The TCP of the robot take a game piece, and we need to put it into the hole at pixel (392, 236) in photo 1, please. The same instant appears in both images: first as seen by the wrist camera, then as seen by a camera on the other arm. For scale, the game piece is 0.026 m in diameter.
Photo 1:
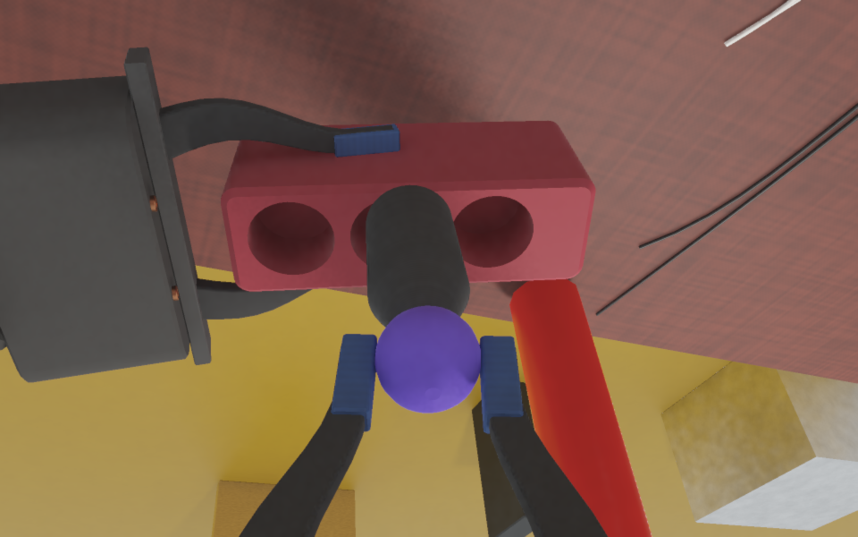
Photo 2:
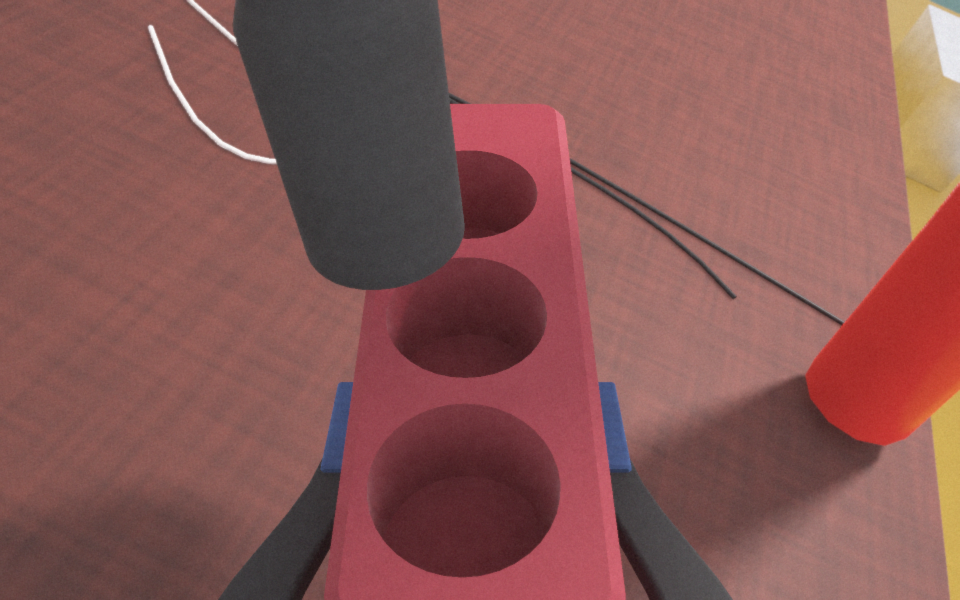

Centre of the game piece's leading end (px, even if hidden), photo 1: (409, 224)
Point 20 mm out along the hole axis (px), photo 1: (396, 271)
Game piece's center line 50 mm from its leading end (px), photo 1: (422, 319)
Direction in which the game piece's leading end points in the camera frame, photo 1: [-0.09, -0.51, 0.86]
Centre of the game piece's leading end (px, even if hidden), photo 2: (385, 234)
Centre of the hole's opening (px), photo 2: (466, 313)
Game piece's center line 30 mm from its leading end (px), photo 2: (349, 69)
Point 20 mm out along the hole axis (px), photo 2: (464, 226)
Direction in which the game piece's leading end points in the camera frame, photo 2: [0.07, 0.68, 0.73]
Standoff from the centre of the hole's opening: 14 mm
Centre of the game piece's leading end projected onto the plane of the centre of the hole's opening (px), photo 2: (392, 294)
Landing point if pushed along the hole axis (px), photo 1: (406, 200)

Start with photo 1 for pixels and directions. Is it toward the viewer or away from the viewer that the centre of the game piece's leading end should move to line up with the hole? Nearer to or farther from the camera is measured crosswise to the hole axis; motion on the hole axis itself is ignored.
Away

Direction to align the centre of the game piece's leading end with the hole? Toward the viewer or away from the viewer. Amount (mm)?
Away, 13 mm

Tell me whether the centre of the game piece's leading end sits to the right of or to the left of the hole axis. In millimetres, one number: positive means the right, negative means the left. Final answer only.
5

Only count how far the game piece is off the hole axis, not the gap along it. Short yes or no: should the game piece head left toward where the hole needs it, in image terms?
Yes

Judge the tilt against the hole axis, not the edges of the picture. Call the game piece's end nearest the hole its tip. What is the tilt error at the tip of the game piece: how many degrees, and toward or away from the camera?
4° away from the camera
